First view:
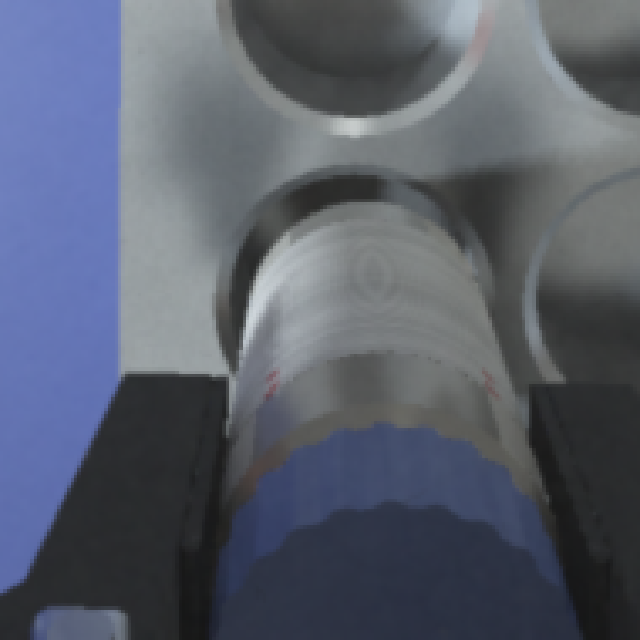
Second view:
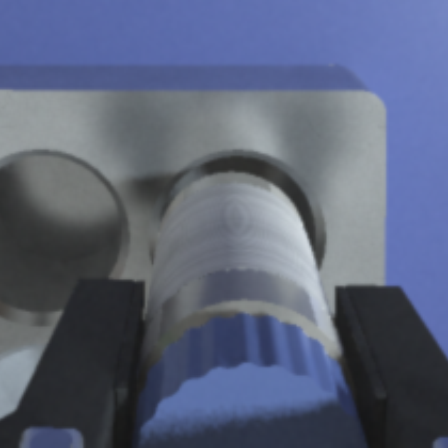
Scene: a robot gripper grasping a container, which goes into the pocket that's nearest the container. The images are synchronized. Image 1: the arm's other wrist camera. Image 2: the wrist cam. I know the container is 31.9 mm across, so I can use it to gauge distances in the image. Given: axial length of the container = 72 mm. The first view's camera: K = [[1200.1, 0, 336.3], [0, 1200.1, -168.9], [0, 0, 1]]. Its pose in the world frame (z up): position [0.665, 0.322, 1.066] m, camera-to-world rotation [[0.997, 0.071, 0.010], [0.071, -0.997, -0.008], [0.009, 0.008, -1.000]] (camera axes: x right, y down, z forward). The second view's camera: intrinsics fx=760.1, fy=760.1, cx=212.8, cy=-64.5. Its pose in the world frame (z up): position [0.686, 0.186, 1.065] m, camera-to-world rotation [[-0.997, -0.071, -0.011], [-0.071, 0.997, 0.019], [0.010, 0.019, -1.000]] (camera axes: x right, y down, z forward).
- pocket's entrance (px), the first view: (354, 304)
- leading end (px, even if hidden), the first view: (365, 312)
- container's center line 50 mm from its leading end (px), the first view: (382, 528)
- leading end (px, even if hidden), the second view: (231, 242)
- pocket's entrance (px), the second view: (237, 238)
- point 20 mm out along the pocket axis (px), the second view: (241, 281)
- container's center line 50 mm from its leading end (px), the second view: (242, 379)
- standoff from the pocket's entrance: 2.3 mm
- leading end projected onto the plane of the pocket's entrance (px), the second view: (230, 237)
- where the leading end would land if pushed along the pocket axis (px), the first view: (364, 305)
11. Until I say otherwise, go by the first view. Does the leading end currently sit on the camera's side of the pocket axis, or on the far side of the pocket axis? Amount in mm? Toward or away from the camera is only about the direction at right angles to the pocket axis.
far side, 0.2 mm
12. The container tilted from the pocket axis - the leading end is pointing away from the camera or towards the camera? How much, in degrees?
0 degrees
